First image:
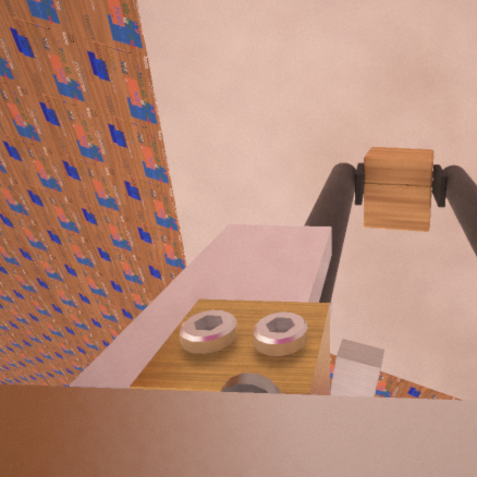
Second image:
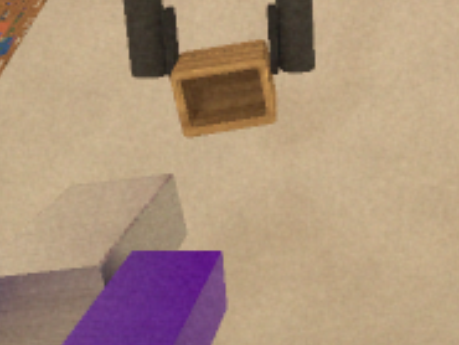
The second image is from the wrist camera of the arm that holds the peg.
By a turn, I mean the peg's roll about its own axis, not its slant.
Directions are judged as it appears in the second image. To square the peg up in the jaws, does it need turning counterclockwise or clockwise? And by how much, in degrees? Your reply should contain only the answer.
Clockwise, 7 degrees

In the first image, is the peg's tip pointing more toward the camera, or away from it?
Toward

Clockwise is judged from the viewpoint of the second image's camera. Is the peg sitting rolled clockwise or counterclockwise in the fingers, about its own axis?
Counterclockwise

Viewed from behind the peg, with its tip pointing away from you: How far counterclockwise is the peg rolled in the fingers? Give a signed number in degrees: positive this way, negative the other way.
7

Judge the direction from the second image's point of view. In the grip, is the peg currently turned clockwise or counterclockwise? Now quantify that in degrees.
Counterclockwise, 7 degrees
